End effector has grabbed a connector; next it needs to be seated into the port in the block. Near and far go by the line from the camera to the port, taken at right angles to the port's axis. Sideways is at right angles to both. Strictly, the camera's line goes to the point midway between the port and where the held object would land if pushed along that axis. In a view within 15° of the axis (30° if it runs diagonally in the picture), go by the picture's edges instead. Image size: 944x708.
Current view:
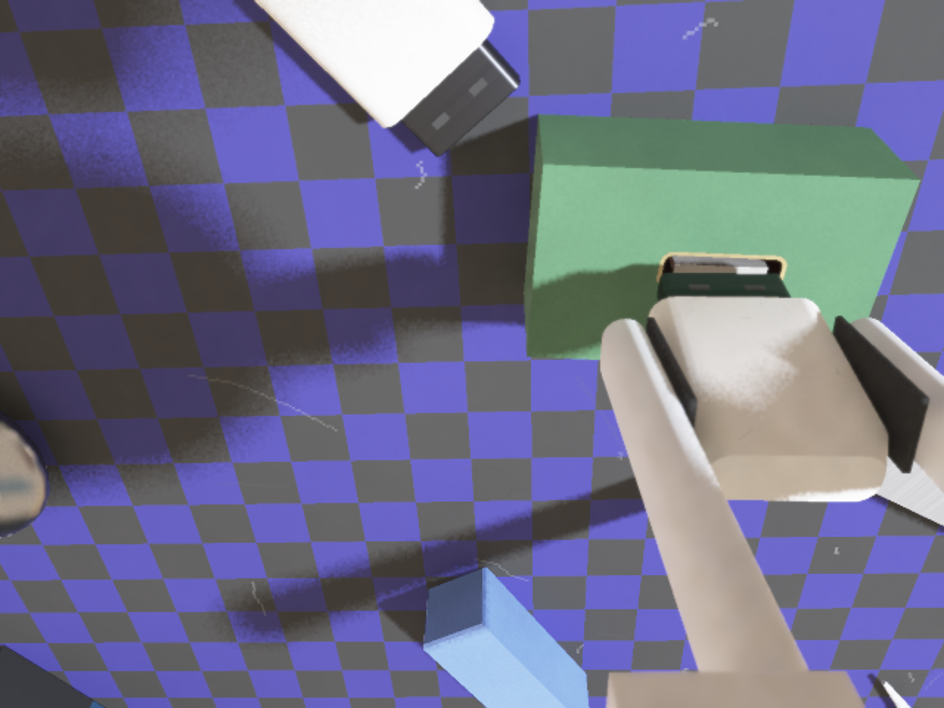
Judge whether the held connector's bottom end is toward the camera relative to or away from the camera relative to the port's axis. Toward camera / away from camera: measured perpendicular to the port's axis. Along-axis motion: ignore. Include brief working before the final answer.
Leading end at (718, 287), port at (721, 272)
Gap along the axis ≈ 6.4 mm
Pushed straight in, it lands at (710, 268)
Its miss has a component of 7.4 px toward the camera
Scale that way ≈ 4.52 px/mm
Offset = 7.4 / 4.52 = 1.6 mm
=> Toward
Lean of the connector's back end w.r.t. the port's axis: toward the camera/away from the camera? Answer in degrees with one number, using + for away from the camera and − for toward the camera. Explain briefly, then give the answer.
Leading end at (718, 287)
30 mm back along its center line: (760, 393)
If it were straight, that would be at (760, 393)
The difference has a component of 0.0 px away from the camera
At about 5.06 px/mm, that's 0.0 / 5.06 = 0.0 mm
Its back end leans asin(0.0 / 30) = 0° that way
=> 0
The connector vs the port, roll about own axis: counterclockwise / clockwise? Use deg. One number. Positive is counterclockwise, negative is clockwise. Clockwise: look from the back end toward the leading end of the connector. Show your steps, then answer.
Across its leading end, its midline runs from (657, 286) to (778, 287)
Matched to the port, that would run from (658, 284) to (778, 289)
So it's rolled about 2° counterclockwise
=> 2
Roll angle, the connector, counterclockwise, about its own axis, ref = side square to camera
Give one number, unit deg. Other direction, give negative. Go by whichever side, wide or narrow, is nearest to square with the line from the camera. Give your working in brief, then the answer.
Across its leading end, its midline runs from (657, 286) to (778, 287)
Square to the camera, that would run from (660, 309) to (778, 263)
So it's rolled about 27° clockwise
=> -27
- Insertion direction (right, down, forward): [0.03, -0.59, 0.80]
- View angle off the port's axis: 34°
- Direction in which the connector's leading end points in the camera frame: [0.03, -0.59, 0.80]
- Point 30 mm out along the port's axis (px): (762, 371)
